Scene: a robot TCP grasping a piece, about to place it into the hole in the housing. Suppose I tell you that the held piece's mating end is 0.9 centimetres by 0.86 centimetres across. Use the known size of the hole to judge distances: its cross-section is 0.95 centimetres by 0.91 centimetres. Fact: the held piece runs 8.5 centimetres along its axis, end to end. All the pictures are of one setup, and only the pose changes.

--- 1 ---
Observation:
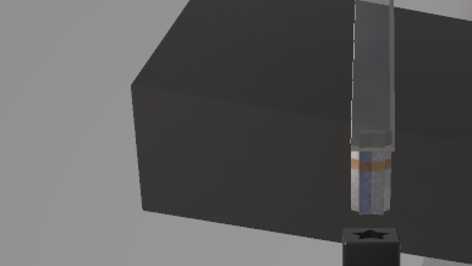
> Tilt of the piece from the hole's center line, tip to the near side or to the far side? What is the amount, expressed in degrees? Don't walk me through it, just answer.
0.0°
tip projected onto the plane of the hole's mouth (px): (370, 234)
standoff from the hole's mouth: 5.4 mm

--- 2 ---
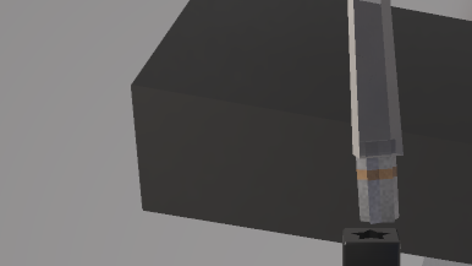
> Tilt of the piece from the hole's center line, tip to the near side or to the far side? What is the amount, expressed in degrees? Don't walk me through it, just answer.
4.5° to the near side
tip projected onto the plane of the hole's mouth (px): (380, 236)
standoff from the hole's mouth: 3.6 mm

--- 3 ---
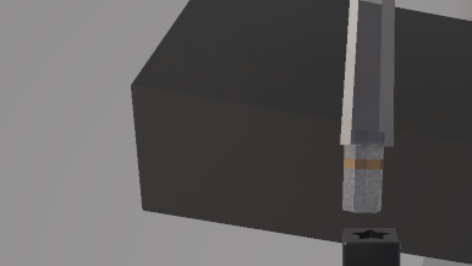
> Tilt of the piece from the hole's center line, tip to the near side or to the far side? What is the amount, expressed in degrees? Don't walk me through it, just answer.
7.7° to the near side
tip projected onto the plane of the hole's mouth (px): (362, 234)
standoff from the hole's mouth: 5.4 mm

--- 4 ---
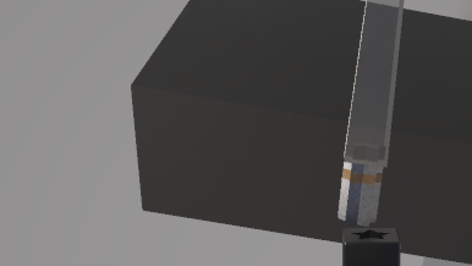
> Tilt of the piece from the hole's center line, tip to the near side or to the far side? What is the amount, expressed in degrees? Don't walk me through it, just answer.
0.0°
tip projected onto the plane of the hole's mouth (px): (356, 233)
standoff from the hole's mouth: 2.6 mm

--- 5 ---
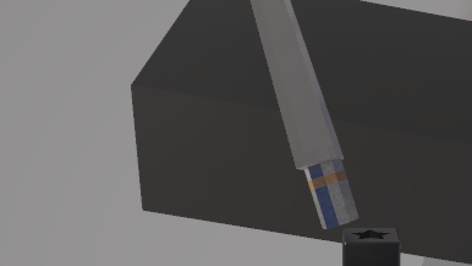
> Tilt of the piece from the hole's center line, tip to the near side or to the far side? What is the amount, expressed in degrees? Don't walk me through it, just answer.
11.4° to the near side
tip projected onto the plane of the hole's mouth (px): (340, 231)
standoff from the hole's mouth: 1.7 mm

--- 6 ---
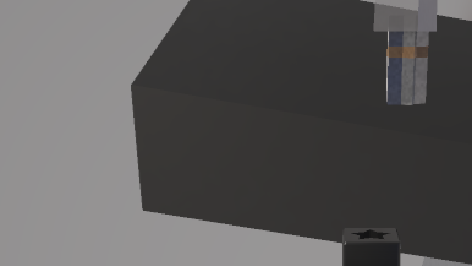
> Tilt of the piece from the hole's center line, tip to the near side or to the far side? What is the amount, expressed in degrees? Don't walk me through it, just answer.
2.1° to the far side
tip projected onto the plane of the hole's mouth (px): (400, 230)
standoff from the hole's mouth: 28.7 mm

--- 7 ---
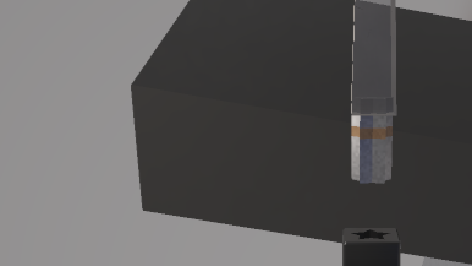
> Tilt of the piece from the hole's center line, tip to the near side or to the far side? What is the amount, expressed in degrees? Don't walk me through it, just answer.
0.0°
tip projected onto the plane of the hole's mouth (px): (370, 234)
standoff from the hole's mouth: 12.5 mm

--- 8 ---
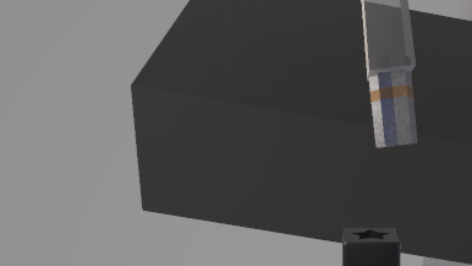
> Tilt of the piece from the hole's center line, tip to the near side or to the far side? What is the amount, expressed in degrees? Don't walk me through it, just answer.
8.4° to the near side
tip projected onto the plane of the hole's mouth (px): (394, 239)
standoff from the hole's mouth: 20.7 mm
